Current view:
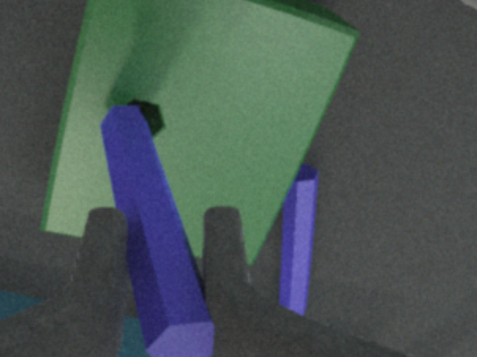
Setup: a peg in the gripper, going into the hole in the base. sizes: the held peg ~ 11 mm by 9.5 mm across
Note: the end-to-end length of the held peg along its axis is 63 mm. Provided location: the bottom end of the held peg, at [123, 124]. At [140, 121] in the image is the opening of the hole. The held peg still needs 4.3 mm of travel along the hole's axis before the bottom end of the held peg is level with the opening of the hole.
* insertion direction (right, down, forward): [-0.11, -0.55, 0.83]
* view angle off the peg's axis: 29°
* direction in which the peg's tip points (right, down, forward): [-0.23, -0.56, 0.80]
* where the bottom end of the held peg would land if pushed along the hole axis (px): [123, 116]
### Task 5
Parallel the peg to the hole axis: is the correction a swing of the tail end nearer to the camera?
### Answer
yes
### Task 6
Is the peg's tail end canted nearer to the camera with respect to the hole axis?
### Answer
no
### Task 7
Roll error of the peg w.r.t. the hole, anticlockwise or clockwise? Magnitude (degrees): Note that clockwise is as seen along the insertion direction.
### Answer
11° anticlockwise
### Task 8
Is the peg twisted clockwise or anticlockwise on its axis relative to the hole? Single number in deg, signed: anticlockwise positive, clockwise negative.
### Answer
11
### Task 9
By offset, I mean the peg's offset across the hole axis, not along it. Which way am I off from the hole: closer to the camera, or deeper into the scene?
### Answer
Closer to the camera.
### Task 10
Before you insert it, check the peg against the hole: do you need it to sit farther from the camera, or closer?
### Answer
Farther
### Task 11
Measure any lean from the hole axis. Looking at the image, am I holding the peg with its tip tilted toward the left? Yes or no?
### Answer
Yes
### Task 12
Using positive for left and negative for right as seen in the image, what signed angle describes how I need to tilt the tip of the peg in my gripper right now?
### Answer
-7°
